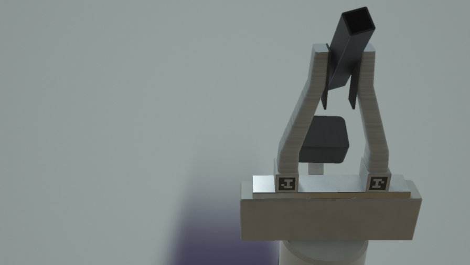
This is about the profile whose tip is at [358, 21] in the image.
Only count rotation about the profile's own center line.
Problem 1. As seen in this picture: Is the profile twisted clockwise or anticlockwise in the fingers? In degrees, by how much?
15.7 degrees anticlockwise

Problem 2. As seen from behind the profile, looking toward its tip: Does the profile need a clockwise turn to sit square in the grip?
no
